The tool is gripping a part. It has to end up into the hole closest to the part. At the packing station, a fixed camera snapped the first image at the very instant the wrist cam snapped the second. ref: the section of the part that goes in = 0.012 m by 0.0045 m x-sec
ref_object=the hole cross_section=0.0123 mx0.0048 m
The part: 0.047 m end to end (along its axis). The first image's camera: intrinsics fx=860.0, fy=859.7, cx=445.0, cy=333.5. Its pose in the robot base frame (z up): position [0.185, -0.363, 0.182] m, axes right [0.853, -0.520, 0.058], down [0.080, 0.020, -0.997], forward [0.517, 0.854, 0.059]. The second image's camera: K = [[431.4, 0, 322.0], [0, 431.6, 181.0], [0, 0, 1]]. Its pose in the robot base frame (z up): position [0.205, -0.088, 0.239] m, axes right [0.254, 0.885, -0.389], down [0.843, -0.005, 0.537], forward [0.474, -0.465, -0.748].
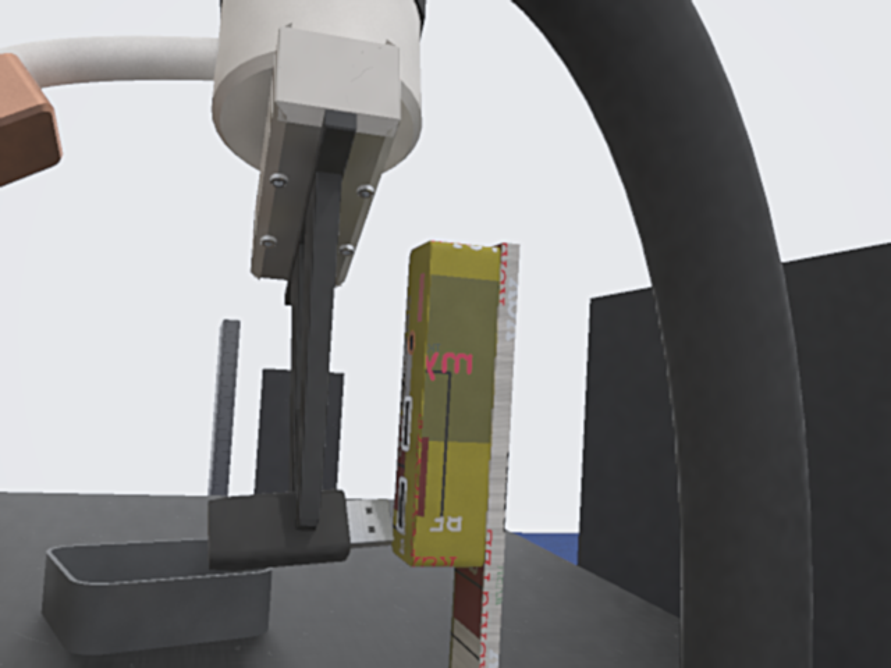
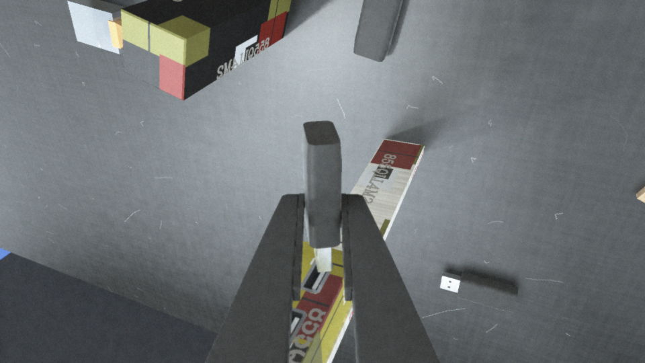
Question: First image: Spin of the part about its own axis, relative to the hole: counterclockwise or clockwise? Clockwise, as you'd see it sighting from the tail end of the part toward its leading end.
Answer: counterclockwise
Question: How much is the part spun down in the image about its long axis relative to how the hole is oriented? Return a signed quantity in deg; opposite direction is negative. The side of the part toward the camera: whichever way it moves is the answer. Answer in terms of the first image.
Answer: -31
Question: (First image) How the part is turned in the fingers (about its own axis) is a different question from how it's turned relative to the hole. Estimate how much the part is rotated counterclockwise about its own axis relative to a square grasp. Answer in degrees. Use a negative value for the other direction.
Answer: 8
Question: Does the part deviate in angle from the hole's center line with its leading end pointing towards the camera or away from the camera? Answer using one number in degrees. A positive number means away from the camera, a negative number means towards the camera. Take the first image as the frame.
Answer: -1
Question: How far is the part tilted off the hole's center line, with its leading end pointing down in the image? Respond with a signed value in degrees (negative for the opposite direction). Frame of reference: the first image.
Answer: -4
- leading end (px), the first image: (389, 521)
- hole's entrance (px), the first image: (401, 504)
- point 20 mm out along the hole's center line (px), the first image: (328, 503)
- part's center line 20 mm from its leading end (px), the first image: (315, 526)
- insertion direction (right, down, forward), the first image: [0.95, 0.07, 0.31]
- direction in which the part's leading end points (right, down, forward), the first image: [0.95, 0.00, 0.30]
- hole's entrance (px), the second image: (317, 275)
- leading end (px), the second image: (322, 260)
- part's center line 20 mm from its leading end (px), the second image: (321, 211)
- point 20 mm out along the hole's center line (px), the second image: (313, 230)
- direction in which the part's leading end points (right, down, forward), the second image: [0.01, 0.86, 0.51]
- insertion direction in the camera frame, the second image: [0.04, 0.82, 0.57]
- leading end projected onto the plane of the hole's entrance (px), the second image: (322, 266)
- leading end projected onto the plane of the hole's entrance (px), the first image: (400, 521)
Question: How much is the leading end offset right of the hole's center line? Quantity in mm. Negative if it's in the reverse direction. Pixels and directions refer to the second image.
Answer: 2
